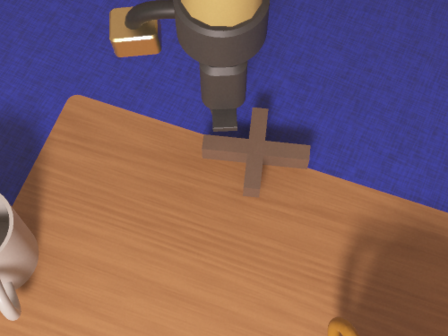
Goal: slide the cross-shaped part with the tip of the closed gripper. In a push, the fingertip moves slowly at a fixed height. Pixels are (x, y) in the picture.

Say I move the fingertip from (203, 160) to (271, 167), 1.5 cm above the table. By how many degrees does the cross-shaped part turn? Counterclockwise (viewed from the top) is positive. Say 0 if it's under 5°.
30
